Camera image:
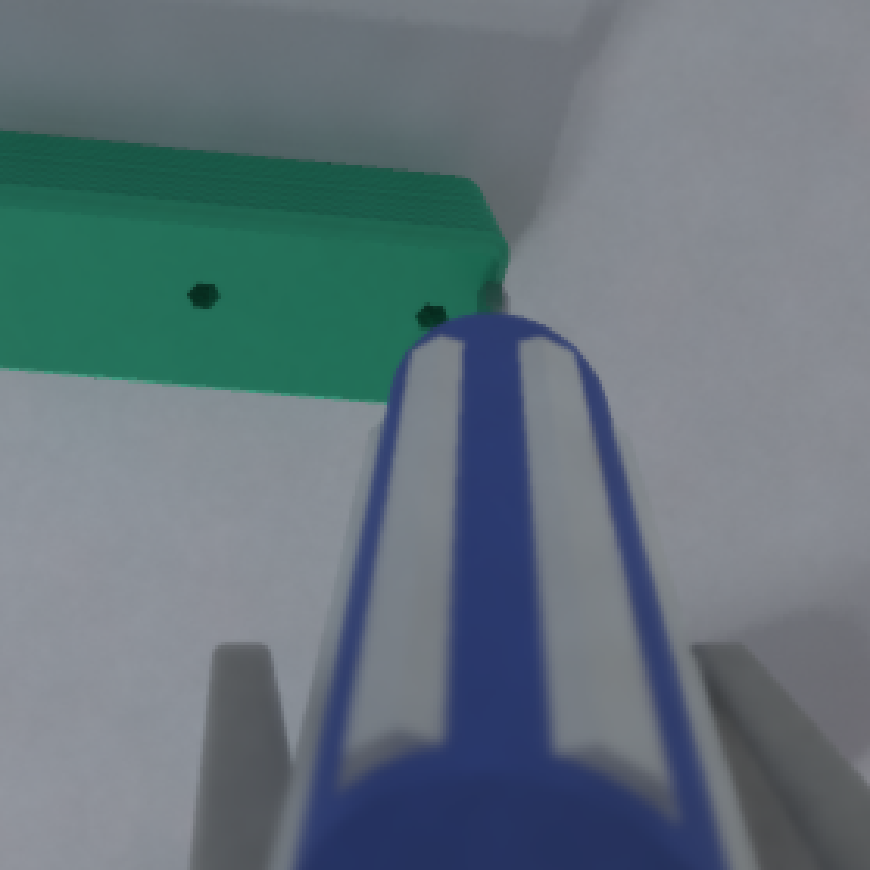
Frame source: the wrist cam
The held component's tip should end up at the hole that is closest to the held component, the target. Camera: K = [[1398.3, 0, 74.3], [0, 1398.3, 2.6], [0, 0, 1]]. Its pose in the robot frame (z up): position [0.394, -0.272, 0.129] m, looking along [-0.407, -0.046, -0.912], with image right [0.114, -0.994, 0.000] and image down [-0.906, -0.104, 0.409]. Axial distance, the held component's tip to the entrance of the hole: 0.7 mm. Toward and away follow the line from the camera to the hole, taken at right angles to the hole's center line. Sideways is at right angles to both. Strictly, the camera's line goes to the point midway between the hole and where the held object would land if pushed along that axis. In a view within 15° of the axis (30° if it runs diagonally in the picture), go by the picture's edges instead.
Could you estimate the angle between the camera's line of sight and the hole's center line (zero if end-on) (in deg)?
39

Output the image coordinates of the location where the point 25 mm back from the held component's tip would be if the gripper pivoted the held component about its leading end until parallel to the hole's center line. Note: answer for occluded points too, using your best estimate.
(574, 472)

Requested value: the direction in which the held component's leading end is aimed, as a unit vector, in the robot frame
[-0.31, -0.32, -0.89]

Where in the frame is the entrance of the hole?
(431, 317)

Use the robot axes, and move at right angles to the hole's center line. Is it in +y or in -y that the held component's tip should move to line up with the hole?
+y

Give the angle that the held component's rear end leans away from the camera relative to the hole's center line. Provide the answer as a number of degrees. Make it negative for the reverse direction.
-26

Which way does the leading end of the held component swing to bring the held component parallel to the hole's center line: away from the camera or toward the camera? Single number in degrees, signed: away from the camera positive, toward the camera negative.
-26

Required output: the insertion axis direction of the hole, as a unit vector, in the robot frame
[0.00, 0.00, -1.00]

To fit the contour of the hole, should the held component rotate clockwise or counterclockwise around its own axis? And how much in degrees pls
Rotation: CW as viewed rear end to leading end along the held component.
Unclear from this view: somewhere between 25° clockwise and 5° counterclockwise. A closer look or another angle would help.

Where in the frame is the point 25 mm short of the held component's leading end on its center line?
(495, 368)

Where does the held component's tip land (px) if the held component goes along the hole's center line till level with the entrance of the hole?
(491, 289)

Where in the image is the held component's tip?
(493, 294)

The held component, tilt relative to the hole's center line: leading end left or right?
Right

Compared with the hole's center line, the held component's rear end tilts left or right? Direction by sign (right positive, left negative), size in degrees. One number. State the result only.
-6

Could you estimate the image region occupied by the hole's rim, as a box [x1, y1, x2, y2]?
[415, 304, 447, 329]

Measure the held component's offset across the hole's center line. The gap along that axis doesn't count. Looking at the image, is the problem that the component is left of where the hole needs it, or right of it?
It's right of it.

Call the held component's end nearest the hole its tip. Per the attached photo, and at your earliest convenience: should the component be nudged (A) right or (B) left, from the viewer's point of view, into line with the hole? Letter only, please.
B

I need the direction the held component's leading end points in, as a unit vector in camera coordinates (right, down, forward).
[0.28, -0.05, 0.96]
